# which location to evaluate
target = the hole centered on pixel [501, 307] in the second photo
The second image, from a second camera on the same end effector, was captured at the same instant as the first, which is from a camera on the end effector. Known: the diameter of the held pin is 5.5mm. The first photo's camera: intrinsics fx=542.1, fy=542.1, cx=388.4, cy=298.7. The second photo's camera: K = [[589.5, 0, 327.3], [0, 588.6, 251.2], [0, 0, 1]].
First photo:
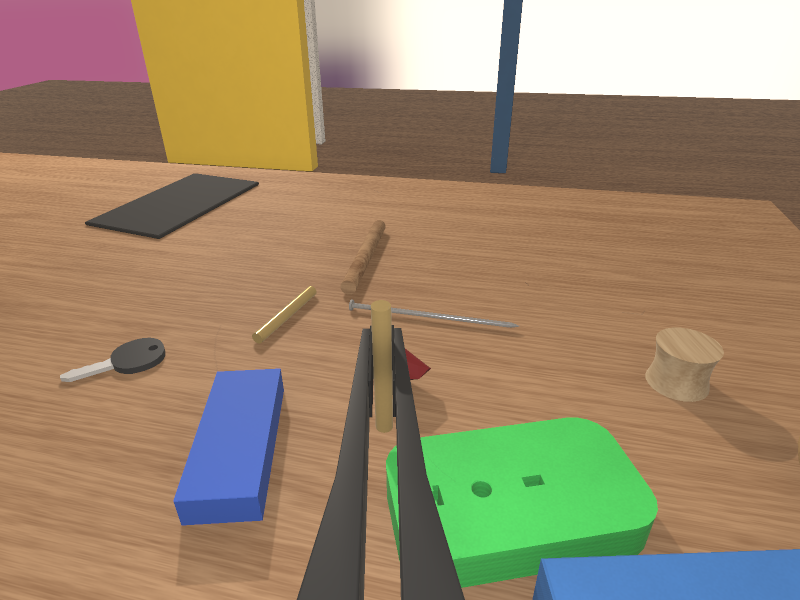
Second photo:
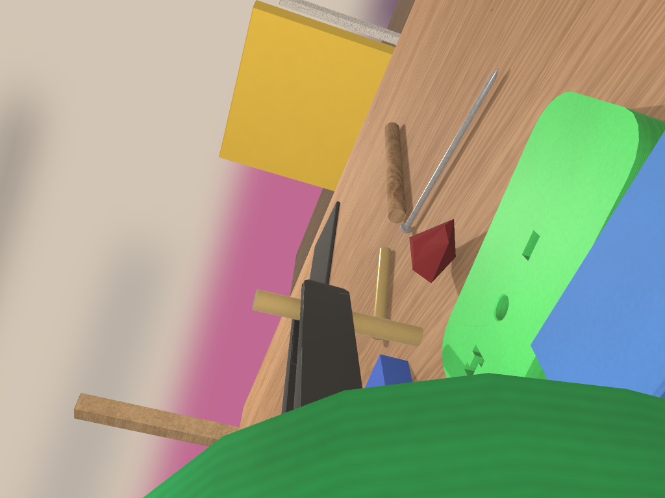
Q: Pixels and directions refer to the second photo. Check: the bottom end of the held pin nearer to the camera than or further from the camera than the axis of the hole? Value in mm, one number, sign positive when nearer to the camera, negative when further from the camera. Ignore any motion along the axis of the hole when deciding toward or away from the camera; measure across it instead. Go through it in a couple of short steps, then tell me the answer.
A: The second photo: leading end at (418,336), hole at (501,307)
The first photo: leading end at (384,426), hole at (481,488)
Let g be the gap along the axis, d the offset away from the second photo's camera, and s the offset downward in the second photo
s ≈ 12.0 mm
In the second photo it looks 18.8 mm out along the axis: 0.89 g + 0.45 d - 0.02 s = 18.8
In the first photo it looks -31.9 mm across the axis (right is positive): -0.73 d - 0.68 s = -31.9
Solving: g = 5.0 mm, d = 32.5 mm
Answer: -32.5
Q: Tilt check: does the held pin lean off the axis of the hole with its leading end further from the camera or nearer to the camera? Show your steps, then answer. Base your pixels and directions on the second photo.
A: If it were straight, the held pin would be seen about 70° from end-on
It's seen about 68° from end-on
Its tail end leans 70 - 68 = 2° nearer to the camera, so its leading end points further from the camera
Answer: further
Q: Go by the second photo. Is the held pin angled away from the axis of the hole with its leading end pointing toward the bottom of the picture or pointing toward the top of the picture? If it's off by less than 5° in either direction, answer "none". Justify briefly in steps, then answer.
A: Leading end at (418,336)
30 mm back along its center line: (313,312)
If it were straight, that would be at (313,309)
The difference has a component of 2.7 px toward the bottom of the picture
At about 3.8 px/mm, that's 2.7 / 3.8 = 0.7 mm
Its tail end leans asin(0.7 / 30) = 1° that way, so its leading end points toward the top of the picture
Answer: none
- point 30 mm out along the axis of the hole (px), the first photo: (490,410)
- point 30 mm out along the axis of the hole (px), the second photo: (374,273)
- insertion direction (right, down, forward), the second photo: [0.95, 0.26, 0.17]
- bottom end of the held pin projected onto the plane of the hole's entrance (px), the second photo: (435,341)
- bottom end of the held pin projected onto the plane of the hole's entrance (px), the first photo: (384,437)
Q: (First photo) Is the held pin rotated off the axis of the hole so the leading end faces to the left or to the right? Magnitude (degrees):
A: 0°
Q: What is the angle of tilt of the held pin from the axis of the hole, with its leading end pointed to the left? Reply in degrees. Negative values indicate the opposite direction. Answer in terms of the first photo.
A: 0
